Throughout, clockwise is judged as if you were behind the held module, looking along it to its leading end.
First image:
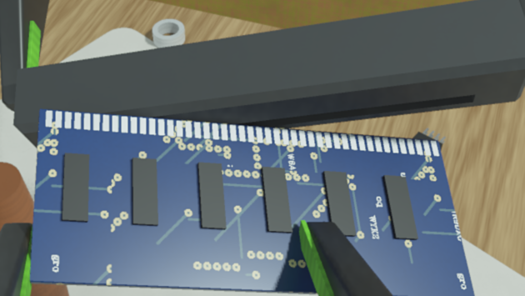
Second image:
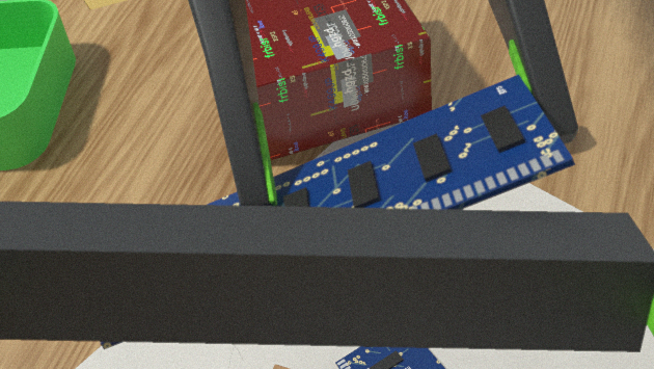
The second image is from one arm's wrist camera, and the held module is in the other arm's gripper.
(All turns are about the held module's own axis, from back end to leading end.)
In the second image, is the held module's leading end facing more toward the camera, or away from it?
Toward

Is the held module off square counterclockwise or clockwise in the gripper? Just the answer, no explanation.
Clockwise
